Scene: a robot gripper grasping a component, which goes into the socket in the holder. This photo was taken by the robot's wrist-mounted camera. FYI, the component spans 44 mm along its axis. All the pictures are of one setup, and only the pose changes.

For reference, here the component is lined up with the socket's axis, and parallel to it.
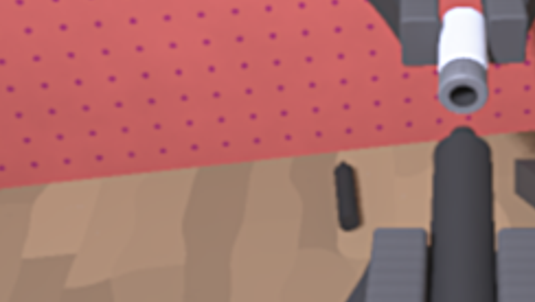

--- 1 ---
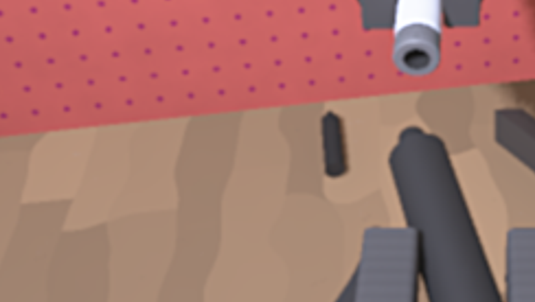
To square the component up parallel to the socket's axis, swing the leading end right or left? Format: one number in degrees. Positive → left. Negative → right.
-16

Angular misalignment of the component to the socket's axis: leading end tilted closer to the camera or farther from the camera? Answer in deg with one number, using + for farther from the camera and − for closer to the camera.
3

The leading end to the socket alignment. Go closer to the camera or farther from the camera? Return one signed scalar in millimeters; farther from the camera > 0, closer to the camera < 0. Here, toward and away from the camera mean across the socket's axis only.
3

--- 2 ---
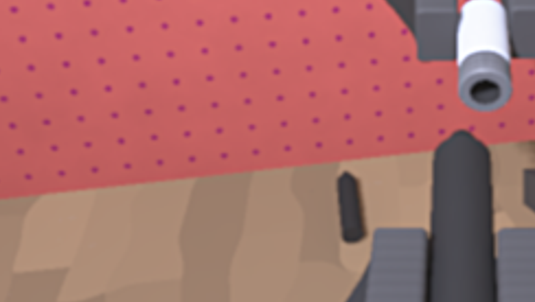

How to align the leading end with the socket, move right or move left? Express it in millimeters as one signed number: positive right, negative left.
4

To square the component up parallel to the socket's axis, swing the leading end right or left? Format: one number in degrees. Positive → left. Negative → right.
0

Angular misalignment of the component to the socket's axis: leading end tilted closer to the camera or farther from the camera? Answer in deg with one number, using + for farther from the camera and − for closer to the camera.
1

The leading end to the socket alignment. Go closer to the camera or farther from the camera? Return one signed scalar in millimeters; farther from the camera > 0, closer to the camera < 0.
-11

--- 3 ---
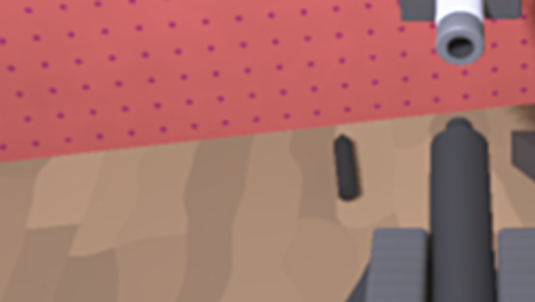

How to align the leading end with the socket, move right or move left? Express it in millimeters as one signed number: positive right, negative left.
0

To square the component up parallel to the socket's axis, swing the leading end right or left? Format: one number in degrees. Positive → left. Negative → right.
-1

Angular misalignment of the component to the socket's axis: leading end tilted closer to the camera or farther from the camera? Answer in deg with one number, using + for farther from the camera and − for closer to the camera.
-4

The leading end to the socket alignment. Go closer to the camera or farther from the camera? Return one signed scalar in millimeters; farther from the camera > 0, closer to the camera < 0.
-2

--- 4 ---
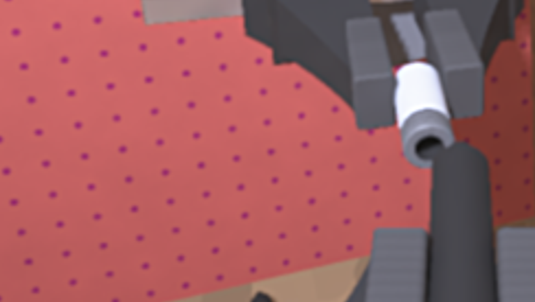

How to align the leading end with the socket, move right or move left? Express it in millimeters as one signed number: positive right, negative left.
-5

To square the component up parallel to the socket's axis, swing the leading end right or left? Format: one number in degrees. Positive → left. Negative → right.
8

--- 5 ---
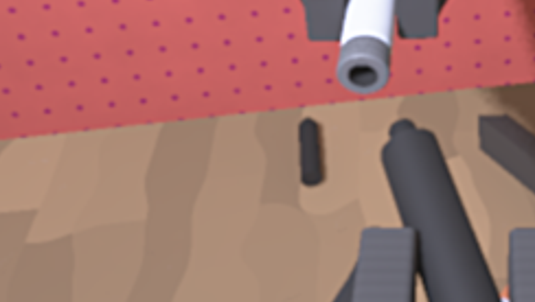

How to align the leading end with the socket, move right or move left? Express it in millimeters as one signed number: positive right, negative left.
-8

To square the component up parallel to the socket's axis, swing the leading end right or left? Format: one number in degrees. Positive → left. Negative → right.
-20

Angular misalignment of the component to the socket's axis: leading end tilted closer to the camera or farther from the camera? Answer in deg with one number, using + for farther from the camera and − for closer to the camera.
-1

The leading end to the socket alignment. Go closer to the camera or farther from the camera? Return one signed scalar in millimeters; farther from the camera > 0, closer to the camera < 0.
-4
